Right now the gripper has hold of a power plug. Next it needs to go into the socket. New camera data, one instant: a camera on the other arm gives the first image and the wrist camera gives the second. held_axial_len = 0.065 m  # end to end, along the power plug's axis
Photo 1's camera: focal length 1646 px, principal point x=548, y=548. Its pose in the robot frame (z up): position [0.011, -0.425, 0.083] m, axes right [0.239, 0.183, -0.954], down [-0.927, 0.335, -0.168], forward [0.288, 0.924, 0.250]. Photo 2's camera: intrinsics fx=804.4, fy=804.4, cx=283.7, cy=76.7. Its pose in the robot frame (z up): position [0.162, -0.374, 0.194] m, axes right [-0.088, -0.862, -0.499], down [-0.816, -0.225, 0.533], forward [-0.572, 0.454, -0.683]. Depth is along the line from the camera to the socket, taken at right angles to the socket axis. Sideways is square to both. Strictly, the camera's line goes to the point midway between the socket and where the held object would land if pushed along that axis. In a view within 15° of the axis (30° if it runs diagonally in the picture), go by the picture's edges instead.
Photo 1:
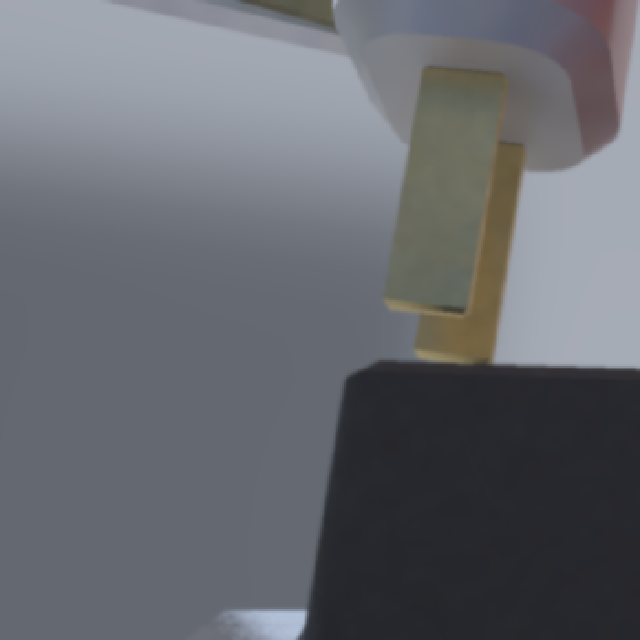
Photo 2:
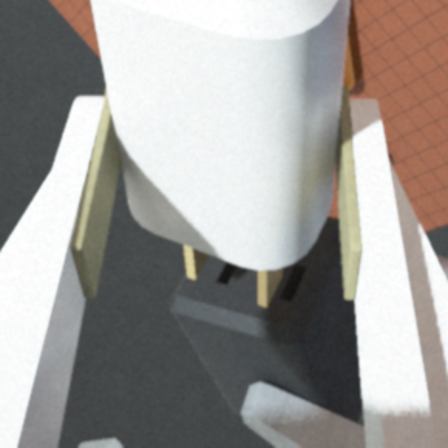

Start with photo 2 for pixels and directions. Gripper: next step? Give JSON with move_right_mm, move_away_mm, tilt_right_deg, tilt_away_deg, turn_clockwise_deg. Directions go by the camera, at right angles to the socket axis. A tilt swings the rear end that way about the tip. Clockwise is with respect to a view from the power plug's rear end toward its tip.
{"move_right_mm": 4.2, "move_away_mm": 4.0, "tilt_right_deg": -13, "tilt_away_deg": 7, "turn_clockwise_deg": 1}
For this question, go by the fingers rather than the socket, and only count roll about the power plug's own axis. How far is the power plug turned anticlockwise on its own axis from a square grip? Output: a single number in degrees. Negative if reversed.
-23
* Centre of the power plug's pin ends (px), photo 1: x=440, y=337
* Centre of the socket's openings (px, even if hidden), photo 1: x=505, y=426
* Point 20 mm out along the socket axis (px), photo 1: x=530, y=205
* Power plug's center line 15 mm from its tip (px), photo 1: x=470, y=154
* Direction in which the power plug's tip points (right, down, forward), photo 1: [-0.15, 0.98, -0.16]
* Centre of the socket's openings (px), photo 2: x=261, y=274
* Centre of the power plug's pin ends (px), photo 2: x=234, y=278
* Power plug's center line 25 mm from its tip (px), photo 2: x=230, y=179
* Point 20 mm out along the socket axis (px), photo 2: x=228, y=202
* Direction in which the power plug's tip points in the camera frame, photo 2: [-0.01, 0.74, 0.68]
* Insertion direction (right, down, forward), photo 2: [0.25, 0.73, 0.64]
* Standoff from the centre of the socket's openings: 7.4 mm
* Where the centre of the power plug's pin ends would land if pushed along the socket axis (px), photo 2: x=247, y=303
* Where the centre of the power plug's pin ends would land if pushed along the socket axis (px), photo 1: x=428, y=423
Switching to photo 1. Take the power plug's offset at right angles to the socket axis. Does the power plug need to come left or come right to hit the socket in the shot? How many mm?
Right, 5.7 mm
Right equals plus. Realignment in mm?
5.7 mm
